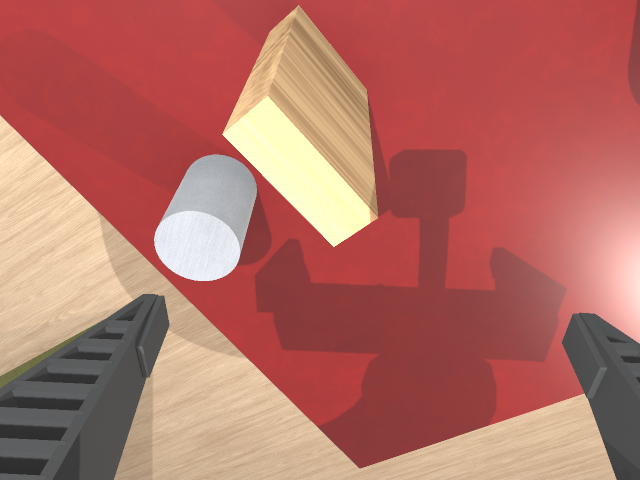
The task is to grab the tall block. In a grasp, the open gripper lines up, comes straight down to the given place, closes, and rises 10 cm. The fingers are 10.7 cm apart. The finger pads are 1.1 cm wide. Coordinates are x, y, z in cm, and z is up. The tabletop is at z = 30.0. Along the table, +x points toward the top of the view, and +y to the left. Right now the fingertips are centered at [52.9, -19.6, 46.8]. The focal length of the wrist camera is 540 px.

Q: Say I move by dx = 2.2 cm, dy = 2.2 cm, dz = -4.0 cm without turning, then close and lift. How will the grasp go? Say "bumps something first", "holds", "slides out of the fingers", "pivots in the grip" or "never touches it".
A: never touches it

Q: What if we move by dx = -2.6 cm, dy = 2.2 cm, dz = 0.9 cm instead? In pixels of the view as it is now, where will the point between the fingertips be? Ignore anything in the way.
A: [285, 408]

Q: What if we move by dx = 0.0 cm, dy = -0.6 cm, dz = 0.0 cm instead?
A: [387, 319]

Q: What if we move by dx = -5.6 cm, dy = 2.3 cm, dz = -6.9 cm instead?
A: [301, 303]

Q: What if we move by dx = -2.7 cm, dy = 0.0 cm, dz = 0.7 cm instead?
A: [361, 405]

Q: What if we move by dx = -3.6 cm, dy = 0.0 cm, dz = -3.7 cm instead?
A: [358, 320]

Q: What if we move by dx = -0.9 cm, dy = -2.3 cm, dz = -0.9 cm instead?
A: [443, 323]

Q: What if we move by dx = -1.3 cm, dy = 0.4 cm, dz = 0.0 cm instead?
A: [349, 351]

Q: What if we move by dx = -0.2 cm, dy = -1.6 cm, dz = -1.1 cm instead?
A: [421, 298]
